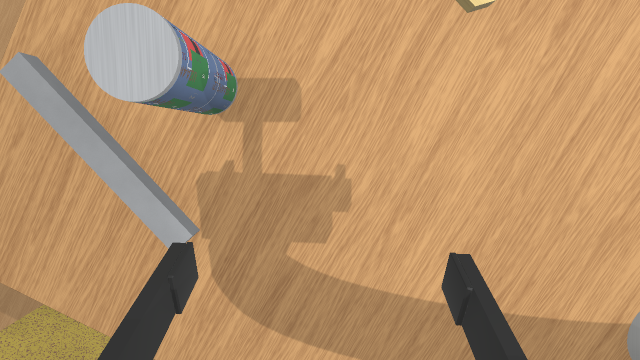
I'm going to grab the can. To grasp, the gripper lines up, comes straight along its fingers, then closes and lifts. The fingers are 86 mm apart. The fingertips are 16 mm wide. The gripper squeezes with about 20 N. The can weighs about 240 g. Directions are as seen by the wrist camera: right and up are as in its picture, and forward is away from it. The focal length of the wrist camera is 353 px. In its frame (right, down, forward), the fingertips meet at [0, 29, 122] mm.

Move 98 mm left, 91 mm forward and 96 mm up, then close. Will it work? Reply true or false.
true

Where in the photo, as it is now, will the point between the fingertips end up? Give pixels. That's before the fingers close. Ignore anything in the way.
[158, 69]

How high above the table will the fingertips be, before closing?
118 mm

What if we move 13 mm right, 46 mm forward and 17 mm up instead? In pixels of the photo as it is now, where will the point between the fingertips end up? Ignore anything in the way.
[347, 206]

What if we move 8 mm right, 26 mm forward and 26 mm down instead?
[339, 312]
